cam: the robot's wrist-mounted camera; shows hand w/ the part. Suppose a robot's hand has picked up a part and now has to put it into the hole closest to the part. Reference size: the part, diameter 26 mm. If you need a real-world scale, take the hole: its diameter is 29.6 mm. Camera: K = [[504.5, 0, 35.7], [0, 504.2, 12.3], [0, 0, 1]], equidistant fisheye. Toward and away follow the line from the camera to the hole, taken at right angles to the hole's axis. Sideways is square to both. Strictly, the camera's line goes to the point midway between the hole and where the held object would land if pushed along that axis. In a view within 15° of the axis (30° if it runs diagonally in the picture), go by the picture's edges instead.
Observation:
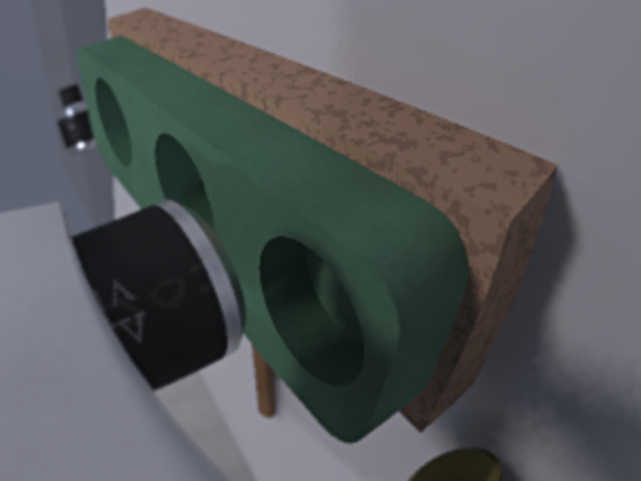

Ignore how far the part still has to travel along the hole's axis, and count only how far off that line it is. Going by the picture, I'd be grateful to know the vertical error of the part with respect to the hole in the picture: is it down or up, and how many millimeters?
Up, 13.9 mm
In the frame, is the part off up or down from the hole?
up
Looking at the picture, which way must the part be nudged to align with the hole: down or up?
Down
